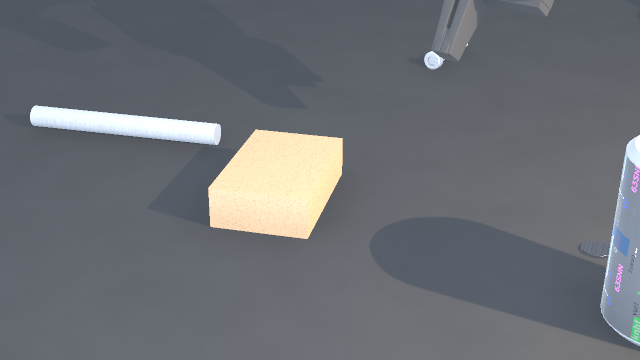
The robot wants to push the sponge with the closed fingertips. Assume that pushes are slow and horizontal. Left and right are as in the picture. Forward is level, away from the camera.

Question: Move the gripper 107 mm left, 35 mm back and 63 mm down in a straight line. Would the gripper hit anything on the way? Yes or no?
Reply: Yes
